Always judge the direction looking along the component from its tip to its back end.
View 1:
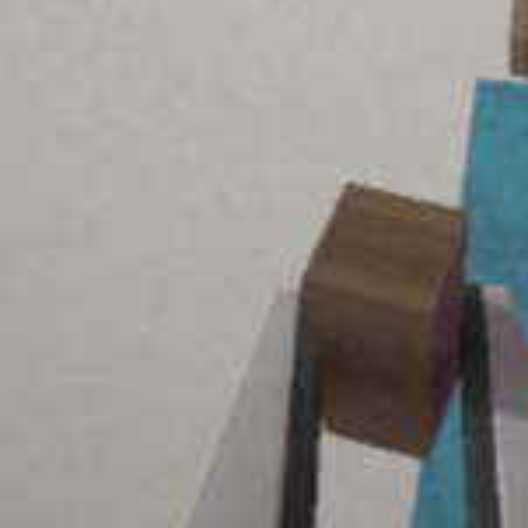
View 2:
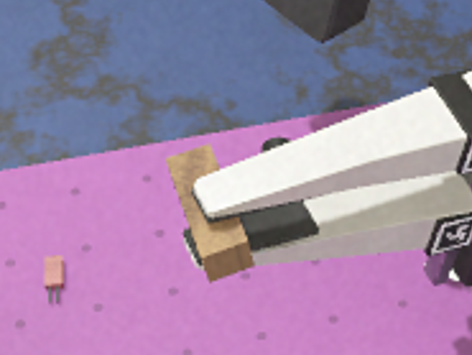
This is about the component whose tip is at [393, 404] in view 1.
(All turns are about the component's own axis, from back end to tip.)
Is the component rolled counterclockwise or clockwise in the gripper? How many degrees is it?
Counterclockwise, 18.5°
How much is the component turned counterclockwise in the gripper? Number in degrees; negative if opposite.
+18.5
